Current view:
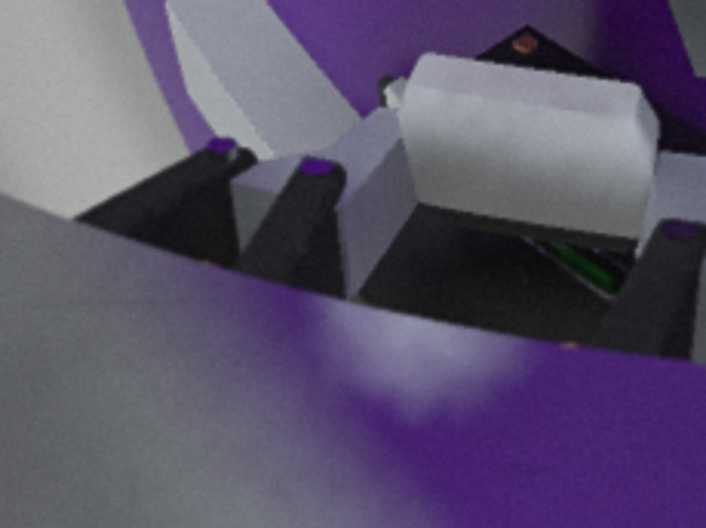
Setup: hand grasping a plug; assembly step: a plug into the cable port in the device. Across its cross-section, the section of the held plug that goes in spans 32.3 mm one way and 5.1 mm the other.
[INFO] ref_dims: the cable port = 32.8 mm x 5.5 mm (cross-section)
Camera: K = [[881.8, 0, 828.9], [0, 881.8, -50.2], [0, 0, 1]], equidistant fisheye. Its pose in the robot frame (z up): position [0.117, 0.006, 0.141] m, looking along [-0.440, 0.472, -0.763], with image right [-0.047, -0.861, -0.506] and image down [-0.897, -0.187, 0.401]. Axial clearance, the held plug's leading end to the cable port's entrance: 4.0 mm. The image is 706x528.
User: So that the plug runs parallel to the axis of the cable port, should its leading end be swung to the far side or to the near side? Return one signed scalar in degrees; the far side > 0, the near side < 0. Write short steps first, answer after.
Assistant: If it were straight, the plug would be seen about 39° from end-on
It's seen about 37° from end-on
Its back end leans 39 - 37 = 2° to the near side, so its leading end points to the far side
So: -2
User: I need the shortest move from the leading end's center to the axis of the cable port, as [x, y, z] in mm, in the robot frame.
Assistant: [-0.1, -0.6, -2.4]
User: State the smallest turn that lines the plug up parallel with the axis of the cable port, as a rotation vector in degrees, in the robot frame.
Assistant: [0, 0, 2]
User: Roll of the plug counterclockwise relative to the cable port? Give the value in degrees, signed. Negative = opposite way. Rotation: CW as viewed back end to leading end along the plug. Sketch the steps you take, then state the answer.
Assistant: Across its leading end, its midline runs from [442, 211] to [633, 242]
Matched to the cable port, that would run from [470, 175] to [611, 283]
So it's rolled about 32° counterclockwise
So: 32
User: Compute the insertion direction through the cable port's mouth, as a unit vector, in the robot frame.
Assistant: [-0.97, 0.23, 0.00]
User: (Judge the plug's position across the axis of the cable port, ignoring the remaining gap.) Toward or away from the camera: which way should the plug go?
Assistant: Away from the camera
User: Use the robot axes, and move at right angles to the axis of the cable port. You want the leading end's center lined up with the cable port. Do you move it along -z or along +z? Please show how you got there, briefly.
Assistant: Move right ≈ 2.2 mm, along [-0.15, -0.63, -0.76]
Move to the far side ≈ 1.1 mm, along [0.17, 0.74, -0.65]
z: 2.2 × -0.76 + 1.1 × -0.65 = -2.4 mm
So: -z
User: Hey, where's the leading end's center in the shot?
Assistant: [536, 228]
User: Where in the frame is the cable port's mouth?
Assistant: [550, 236]
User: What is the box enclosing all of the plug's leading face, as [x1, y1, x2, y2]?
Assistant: [442, 202, 633, 253]
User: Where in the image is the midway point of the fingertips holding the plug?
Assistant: [535, 176]
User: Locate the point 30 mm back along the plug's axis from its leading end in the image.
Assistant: [524, 97]
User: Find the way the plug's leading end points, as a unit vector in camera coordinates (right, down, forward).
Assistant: [-0.17, 0.82, 0.55]
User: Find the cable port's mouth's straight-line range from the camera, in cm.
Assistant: 15.2 cm
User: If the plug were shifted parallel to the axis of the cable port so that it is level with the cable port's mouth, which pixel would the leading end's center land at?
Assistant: [538, 243]
